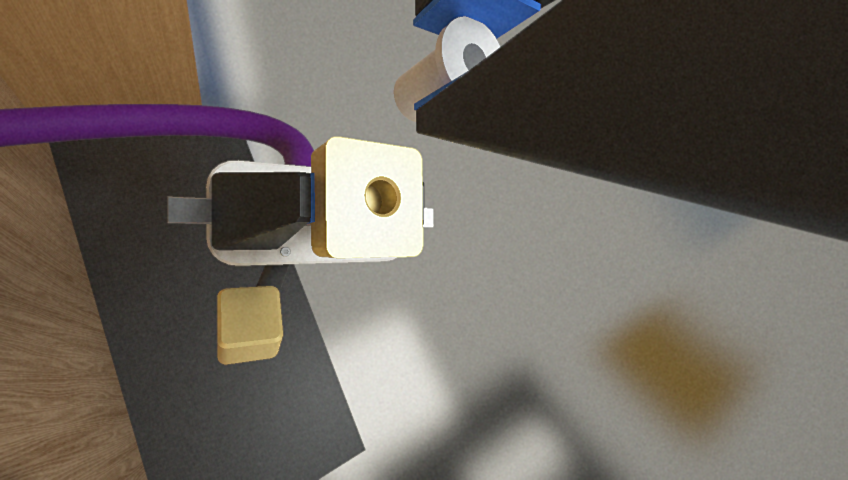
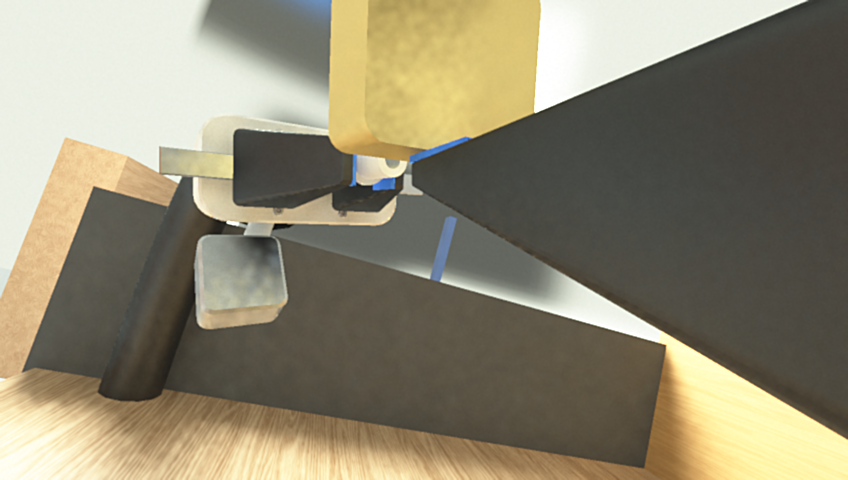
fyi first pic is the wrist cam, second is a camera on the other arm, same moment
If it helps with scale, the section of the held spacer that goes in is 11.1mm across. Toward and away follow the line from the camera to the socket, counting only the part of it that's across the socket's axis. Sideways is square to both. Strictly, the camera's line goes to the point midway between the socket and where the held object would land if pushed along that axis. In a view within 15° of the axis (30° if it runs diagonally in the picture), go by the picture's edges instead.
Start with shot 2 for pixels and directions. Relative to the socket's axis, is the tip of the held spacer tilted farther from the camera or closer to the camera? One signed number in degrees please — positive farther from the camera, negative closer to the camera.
0
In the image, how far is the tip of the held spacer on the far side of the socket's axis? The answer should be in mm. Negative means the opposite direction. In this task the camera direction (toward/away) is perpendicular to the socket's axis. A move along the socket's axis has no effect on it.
10.0
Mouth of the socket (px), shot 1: [383, 196]
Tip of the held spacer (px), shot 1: [415, 97]
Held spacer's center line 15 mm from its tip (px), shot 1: [455, 71]
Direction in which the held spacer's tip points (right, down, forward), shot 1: [-0.55, 0.02, 0.84]
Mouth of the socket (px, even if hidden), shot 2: [422, 70]
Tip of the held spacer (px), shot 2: [392, 160]
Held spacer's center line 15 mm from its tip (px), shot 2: [372, 164]
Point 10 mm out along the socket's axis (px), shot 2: [399, 82]
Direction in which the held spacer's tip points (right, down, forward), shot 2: [0.56, 0.08, -0.83]
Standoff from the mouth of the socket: 42.2 mm
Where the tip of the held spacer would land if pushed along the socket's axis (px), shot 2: [477, 144]
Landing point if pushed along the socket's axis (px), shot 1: [345, 141]
